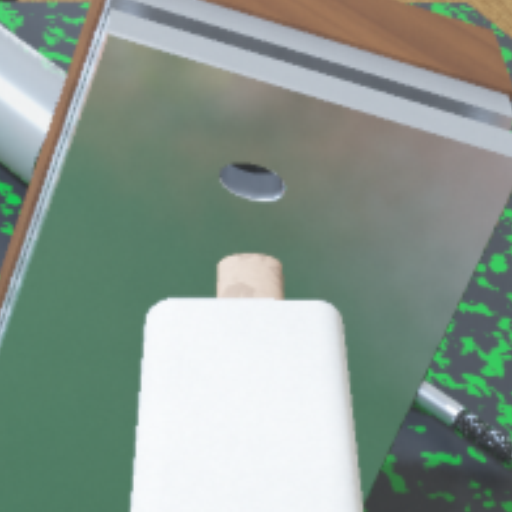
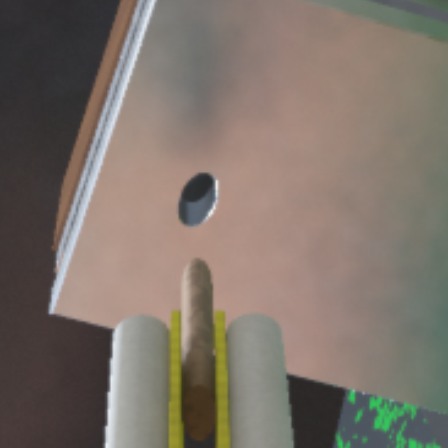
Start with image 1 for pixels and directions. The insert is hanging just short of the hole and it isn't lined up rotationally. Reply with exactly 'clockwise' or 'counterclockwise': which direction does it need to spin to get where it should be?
clockwise
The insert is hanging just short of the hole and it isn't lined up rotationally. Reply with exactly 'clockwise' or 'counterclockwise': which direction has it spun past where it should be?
counterclockwise
